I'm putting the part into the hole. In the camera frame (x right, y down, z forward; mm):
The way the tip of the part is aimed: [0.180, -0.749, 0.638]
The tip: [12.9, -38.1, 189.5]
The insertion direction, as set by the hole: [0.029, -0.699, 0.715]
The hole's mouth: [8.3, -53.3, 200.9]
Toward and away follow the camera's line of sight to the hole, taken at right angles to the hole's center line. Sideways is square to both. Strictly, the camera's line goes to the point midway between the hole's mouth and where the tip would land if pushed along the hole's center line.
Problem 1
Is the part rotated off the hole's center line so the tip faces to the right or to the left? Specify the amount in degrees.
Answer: Right, 9 degrees
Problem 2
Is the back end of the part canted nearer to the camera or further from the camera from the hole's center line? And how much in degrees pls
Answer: Further, 5 degrees
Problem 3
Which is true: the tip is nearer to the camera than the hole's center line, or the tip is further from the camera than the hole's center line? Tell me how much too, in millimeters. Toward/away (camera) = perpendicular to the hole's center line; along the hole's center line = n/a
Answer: Further, 3 mm
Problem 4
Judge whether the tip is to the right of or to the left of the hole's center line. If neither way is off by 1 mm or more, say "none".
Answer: Right
